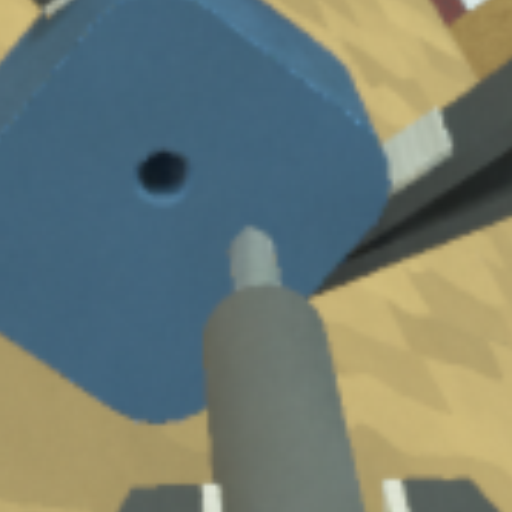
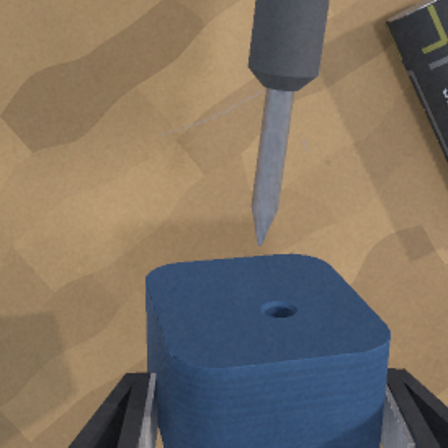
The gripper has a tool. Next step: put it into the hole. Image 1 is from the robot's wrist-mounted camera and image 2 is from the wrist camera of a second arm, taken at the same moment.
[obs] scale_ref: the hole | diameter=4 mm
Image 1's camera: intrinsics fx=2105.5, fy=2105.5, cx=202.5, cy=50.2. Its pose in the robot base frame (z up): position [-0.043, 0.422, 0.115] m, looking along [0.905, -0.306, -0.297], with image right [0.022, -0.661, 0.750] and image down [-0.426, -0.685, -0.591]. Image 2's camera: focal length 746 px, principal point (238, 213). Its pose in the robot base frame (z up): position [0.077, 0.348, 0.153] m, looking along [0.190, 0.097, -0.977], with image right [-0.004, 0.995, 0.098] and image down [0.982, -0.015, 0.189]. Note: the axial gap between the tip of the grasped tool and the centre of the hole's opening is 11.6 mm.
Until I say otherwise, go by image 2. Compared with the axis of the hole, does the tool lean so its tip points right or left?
Left
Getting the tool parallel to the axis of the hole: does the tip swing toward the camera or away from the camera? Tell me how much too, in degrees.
0 degrees
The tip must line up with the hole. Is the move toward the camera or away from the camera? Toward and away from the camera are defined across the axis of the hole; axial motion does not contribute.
Away
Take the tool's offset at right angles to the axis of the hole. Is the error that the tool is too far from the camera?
No
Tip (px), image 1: (248, 228)
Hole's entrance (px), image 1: (163, 177)
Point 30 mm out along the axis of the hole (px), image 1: (193, 346)
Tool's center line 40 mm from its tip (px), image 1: (281, 460)
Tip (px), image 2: (259, 245)
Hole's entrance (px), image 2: (278, 309)
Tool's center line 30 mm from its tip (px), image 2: (291, 4)
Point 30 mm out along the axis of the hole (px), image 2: (287, 96)
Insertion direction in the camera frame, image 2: [-0.02, 0.94, 0.33]
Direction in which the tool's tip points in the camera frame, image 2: [-0.11, 0.94, 0.33]
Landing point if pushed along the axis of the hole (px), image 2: (257, 325)
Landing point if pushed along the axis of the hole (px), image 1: (233, 170)
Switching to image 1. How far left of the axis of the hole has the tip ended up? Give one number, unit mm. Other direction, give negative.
-5.8
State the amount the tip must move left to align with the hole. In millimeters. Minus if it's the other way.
5.8
